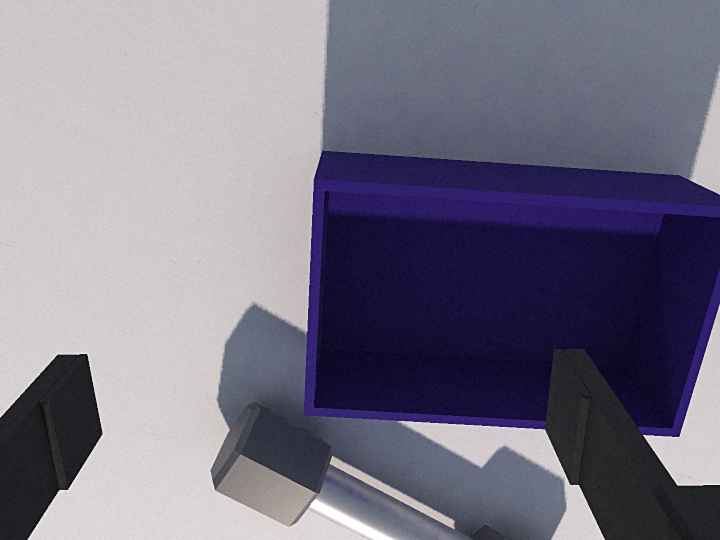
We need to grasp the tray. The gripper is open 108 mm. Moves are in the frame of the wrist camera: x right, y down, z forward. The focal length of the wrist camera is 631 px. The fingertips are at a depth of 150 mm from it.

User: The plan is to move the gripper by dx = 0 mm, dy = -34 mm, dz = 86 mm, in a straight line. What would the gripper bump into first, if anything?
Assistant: Nothing

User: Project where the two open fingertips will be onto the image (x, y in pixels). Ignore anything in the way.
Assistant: [192, 258] and [479, 255]
